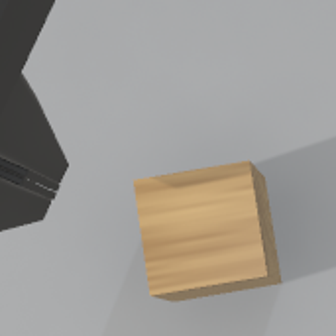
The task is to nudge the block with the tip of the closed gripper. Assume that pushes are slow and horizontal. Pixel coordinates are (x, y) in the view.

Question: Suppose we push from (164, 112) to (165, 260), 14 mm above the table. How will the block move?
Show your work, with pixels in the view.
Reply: In the view, it goes mostly down.
The center of mass is at (210, 233).
The push's line passes left of the center of mass.
Pushing down, left of the center of mass, turns it counterclockwise.
Answer: It slides, and turns counterclockwise by about 55° (seen from above).
